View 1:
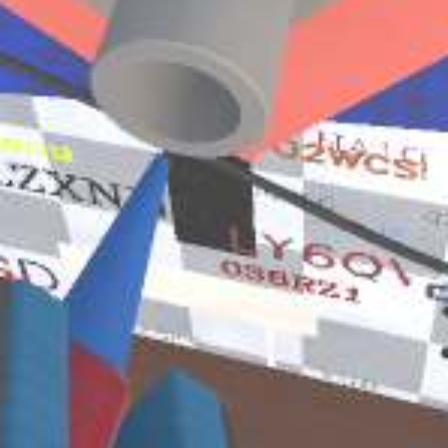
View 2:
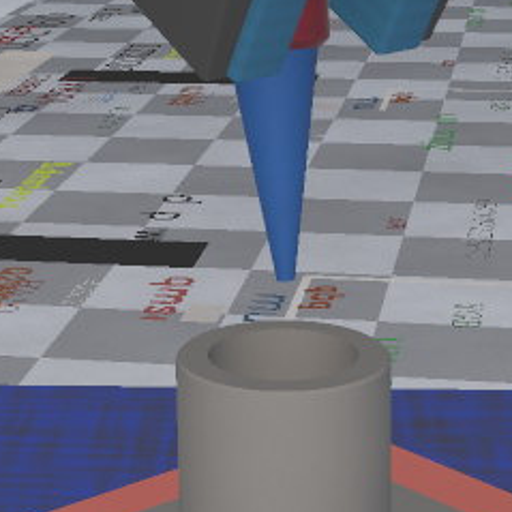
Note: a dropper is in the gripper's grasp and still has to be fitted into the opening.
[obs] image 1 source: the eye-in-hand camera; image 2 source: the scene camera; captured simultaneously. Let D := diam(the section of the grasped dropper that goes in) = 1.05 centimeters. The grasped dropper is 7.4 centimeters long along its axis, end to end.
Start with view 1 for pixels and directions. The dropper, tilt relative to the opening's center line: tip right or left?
right
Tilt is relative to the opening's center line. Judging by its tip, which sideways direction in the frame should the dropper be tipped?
Left
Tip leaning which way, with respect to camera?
Toward the camera.
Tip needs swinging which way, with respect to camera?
Away from the camera.
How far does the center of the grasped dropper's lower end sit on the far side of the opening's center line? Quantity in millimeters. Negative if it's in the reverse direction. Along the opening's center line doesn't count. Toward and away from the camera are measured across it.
-1
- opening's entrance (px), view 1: (176, 103)
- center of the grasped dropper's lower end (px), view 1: (162, 158)
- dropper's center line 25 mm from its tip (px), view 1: (86, 344)
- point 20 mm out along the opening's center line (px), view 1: (139, 234)
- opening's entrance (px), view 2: (283, 353)
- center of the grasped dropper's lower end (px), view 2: (285, 280)
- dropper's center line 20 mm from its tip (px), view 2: (276, 108)
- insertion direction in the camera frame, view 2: [0.03, 0.98, 0.21]
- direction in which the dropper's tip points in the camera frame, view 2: [0.06, 1.00, 0.08]
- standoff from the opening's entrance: 9 mm
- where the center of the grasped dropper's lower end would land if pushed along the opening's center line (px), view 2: (286, 355)
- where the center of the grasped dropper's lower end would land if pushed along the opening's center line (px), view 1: (179, 101)
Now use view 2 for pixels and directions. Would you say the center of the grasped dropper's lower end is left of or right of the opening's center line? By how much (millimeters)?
0 mm
